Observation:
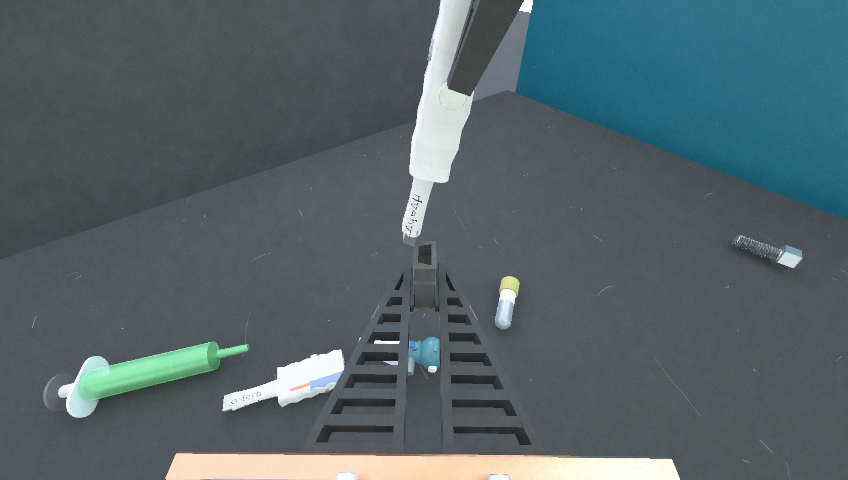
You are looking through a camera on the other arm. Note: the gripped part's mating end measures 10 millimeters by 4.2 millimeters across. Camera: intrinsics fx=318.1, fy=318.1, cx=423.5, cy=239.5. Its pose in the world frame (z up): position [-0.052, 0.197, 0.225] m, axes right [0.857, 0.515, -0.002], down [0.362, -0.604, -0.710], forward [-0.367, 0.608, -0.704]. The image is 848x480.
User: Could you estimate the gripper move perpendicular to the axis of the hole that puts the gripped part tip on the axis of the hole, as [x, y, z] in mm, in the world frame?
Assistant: [9.3, -4.1, 0.3]
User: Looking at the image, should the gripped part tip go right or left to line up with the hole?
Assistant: Right
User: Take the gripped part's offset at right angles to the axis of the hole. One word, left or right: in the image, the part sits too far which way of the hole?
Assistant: left
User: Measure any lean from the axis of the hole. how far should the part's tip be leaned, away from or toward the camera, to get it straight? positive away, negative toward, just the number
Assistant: -3°
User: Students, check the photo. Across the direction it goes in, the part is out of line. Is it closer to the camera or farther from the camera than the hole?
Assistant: Farther
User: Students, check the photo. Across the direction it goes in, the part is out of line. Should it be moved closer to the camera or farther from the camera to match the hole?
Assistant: Closer
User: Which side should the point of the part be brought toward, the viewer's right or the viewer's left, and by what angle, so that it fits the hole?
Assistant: The viewer's right, 12°
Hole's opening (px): (424,254)
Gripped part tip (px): (409,236)
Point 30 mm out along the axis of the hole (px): (425,180)
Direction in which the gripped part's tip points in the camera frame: [-0.21, 0.69, 0.70]
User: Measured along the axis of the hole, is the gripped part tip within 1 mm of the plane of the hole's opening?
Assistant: Yes
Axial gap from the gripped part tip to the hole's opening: 0.8 mm
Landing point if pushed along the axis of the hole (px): (409,238)
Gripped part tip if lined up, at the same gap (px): (424,252)
